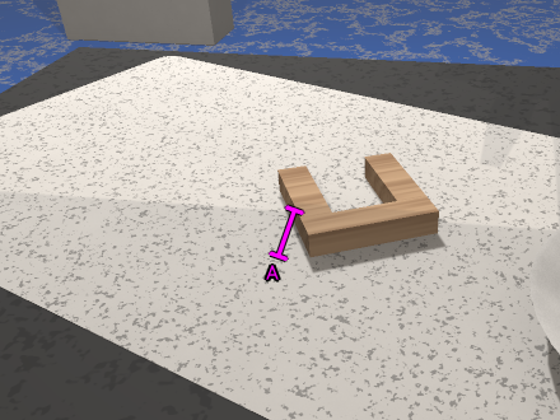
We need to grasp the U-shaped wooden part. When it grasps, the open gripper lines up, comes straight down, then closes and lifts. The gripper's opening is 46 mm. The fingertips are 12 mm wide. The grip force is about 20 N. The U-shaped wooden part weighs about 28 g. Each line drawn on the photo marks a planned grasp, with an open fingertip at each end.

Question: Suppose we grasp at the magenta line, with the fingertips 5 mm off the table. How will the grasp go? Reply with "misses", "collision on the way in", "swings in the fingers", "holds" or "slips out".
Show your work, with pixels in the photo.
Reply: Open fingertips: [278, 256] and [294, 210]
Way in: a finger hits the U-shaped wooden part at [290, 196].
Answer: collision on the way in
